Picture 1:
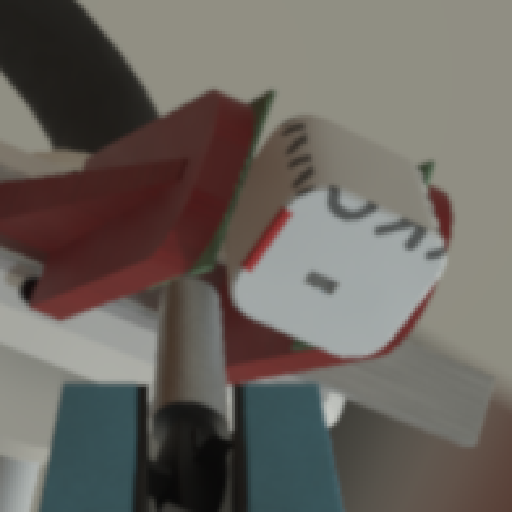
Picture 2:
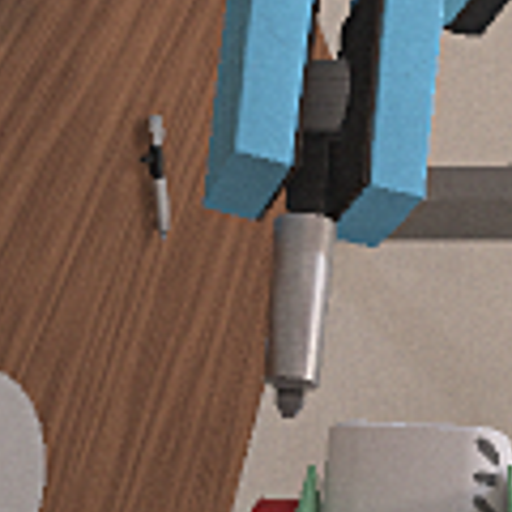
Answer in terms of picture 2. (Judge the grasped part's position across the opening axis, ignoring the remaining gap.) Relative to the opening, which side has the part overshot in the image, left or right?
Left
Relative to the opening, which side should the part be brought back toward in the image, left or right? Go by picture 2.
Right
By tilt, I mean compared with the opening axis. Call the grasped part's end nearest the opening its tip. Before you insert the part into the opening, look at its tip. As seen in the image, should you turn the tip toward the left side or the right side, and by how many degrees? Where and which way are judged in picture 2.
The left side, 3 degrees
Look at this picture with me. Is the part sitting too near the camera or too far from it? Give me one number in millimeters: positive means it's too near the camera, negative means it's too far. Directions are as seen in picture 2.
+3.0 mm
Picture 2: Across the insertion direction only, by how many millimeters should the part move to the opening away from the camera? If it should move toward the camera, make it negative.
+3.0 mm
